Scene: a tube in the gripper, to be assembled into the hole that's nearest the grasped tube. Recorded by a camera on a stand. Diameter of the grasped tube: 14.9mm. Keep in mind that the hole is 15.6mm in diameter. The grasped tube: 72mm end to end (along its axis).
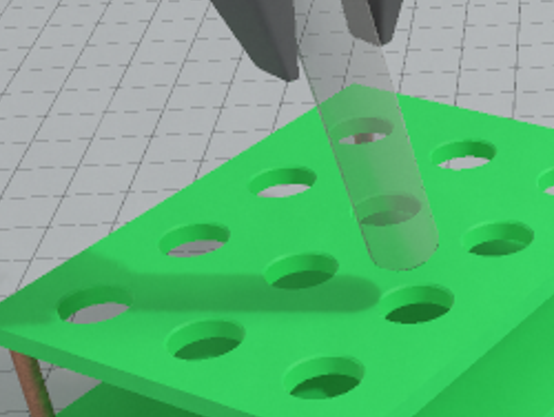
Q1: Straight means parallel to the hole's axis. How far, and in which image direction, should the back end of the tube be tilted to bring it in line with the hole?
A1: 7.6° to the right
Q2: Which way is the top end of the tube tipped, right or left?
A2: It's tipped left.
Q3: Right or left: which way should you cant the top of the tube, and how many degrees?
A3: Right, 7.6 degrees
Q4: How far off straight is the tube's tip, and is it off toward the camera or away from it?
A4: 12.4°, away from the camera
